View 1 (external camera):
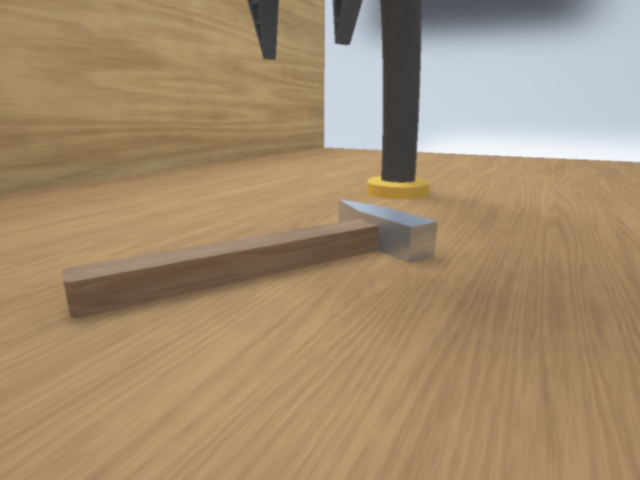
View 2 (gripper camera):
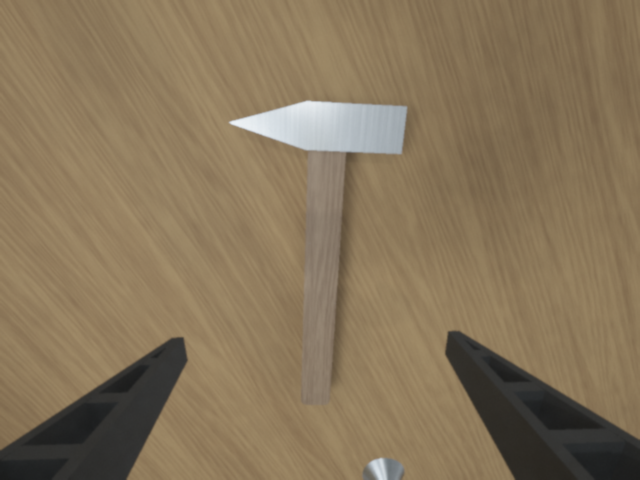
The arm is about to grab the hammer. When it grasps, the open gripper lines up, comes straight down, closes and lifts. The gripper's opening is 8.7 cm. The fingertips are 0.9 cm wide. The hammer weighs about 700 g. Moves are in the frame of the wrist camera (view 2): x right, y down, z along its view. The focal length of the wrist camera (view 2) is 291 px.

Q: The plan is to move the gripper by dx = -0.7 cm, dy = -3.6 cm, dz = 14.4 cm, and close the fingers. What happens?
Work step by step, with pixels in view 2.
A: Open fingertips: (258, 239) and (363, 238)
Their height above the table: 0.4 cm
Way in: clear.
The fingers overlap it by 1.8 cm from their tips.
Width at the pads: 2.8 cm
Once gripped, the pads press on it about 10° from head-on.
Weight: about 700 g
Center of mass: (331, 150), 7.0 cm horizontally from the middle of where it's gripped
That's more twist than the pads can resist.
Answer: It swings in the fingers, since they grip too far from its center of mass.

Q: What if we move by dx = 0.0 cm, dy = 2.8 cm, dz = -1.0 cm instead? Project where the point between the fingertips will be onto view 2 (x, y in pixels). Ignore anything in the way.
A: (316, 450)

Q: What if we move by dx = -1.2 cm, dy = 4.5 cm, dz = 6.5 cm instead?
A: (297, 384)

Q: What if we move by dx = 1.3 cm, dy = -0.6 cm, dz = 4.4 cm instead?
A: (345, 299)

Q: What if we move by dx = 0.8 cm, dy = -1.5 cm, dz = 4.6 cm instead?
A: (334, 282)

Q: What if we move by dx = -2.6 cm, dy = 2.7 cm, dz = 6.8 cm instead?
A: (272, 349)

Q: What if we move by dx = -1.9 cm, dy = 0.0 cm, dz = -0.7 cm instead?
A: (254, 353)

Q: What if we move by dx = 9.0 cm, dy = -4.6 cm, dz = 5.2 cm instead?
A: (493, 218)

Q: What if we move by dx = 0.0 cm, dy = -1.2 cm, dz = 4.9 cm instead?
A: (318, 286)
